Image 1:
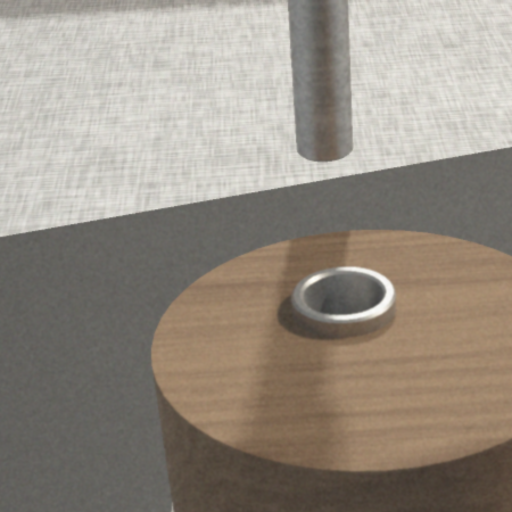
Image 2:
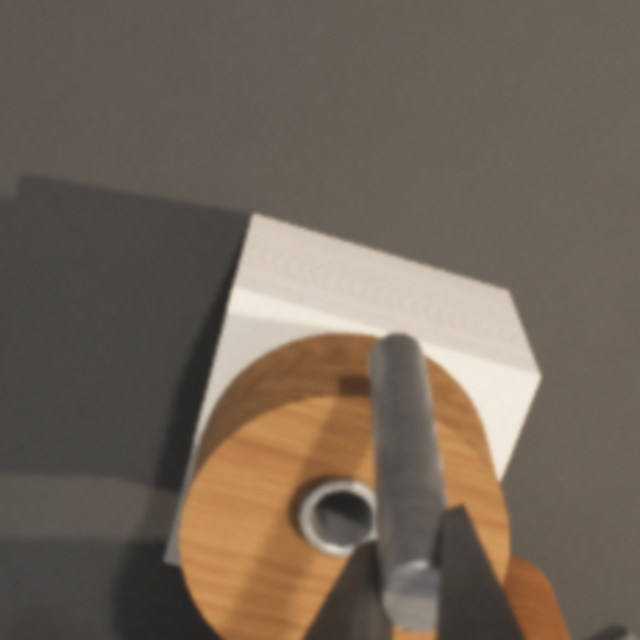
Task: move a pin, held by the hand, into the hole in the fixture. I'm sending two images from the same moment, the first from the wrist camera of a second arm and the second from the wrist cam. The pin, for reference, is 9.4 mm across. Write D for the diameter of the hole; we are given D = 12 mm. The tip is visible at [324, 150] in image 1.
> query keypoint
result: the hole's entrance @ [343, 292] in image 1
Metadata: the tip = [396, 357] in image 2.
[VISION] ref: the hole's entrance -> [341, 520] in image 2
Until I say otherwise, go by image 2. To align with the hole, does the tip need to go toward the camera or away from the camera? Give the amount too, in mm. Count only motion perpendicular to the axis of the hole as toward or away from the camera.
Away, 33.5 mm

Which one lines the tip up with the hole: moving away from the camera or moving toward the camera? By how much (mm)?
Away, 33.5 mm

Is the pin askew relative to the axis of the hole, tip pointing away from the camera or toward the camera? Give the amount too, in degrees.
0°

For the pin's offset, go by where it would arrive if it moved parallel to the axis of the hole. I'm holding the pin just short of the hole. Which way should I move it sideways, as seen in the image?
Left.
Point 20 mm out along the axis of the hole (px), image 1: [338, 168]
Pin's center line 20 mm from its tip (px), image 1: [319, 33]
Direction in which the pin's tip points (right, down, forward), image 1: [0.04, 0.80, 0.60]
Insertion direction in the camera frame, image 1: [0.04, 0.80, 0.60]
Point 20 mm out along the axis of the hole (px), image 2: [341, 574]
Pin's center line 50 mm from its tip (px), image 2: [410, 489]
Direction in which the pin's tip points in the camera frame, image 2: [-0.05, -0.49, 0.87]
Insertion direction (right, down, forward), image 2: [-0.05, -0.49, 0.87]
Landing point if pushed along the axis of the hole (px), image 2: [395, 345]
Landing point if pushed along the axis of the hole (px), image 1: [326, 184]

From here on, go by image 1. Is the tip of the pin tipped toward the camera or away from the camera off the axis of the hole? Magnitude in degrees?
0°

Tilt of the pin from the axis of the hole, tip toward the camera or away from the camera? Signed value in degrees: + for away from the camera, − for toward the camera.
0
